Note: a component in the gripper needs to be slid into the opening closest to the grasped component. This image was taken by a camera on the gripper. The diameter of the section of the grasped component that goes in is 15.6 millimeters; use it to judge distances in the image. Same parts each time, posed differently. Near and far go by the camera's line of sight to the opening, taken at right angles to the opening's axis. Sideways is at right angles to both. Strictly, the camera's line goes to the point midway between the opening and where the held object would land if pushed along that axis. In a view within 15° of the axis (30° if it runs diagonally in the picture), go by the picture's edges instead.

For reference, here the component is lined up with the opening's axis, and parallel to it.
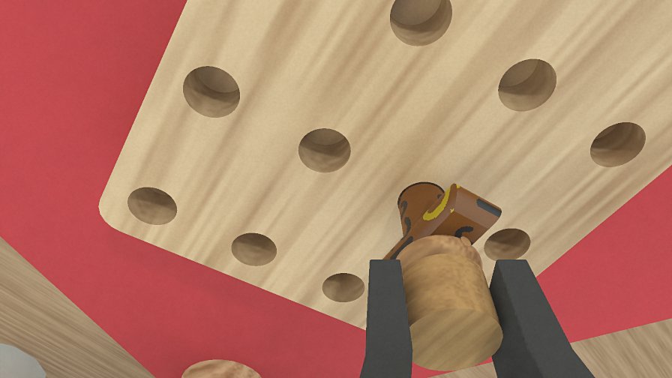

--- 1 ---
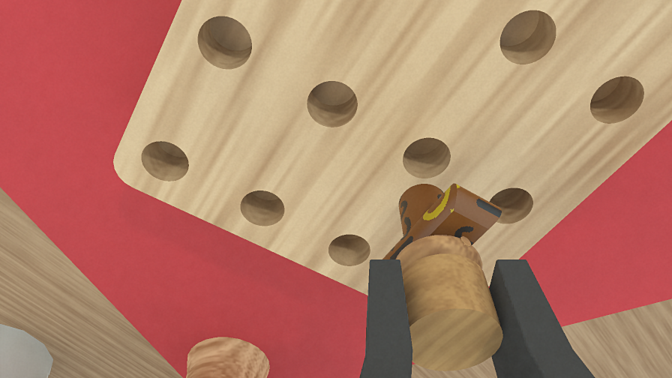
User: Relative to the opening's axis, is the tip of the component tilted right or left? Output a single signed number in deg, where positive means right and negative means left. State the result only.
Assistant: -0.2
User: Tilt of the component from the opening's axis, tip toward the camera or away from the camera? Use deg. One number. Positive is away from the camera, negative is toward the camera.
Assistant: -2.5
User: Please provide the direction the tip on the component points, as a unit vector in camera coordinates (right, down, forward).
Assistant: [0.00, -0.60, 0.80]

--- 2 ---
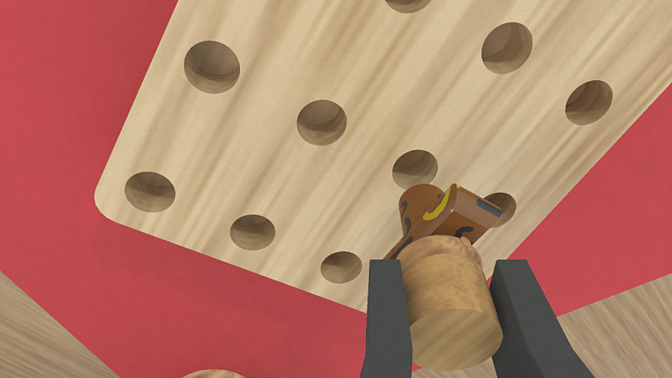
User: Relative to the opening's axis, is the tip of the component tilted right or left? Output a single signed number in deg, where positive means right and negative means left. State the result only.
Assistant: +7.8
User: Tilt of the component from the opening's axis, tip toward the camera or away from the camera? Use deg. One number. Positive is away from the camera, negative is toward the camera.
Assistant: -1.0
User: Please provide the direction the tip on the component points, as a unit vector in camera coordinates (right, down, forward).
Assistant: [0.00, -0.60, 0.80]

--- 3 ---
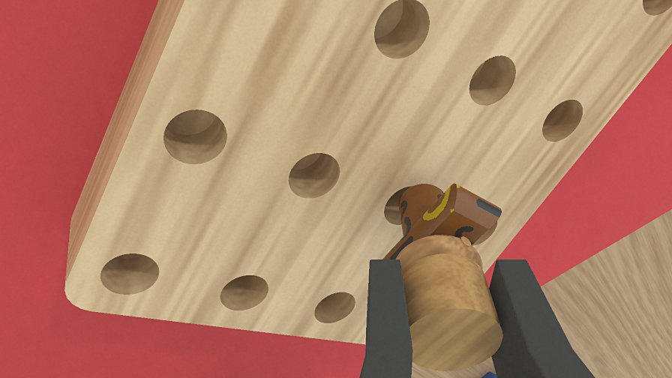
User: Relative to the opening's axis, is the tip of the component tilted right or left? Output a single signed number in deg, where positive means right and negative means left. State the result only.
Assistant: +16.5
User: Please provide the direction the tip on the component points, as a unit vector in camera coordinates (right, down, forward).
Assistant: [0.00, -0.60, 0.80]

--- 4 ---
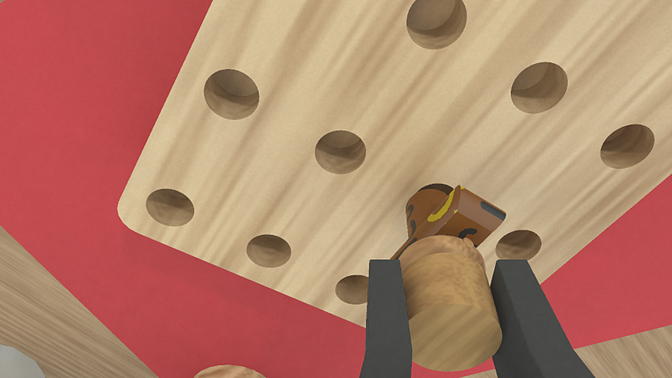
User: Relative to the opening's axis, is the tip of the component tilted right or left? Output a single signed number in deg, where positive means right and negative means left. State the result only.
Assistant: +2.5
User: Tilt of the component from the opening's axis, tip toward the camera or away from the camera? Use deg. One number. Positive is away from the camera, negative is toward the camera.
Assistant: +2.6
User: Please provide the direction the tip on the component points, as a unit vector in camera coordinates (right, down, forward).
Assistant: [0.05, -0.55, 0.83]

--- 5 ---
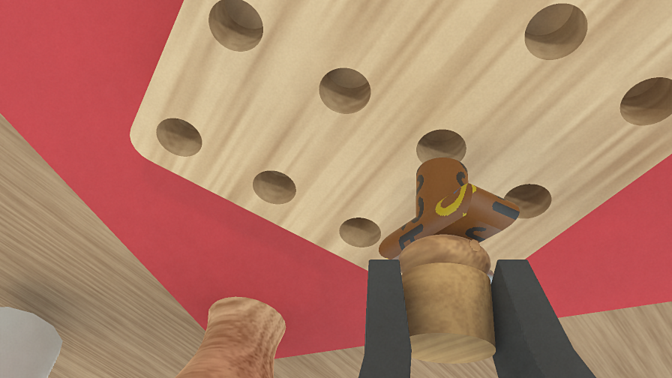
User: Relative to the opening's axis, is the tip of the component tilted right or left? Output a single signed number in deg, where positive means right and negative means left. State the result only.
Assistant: +1.8
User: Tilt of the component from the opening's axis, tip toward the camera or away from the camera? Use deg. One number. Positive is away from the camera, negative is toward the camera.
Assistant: -15.5
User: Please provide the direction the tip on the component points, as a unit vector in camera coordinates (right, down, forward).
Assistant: [0.10, -0.83, 0.55]
